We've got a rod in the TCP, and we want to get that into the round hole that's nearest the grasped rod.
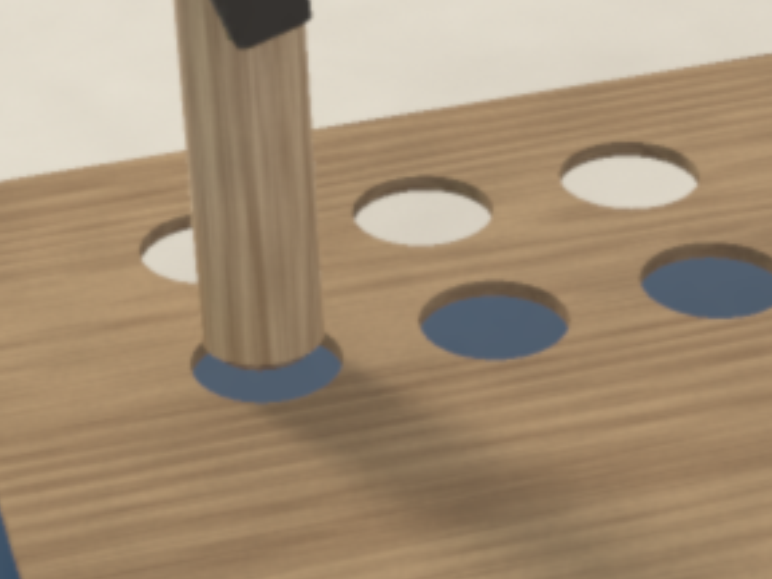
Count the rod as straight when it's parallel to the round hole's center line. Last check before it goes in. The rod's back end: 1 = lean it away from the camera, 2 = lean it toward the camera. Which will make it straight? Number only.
2
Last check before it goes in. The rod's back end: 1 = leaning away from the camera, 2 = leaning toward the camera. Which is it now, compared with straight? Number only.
1
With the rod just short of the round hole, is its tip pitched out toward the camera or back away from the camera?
Out toward the camera
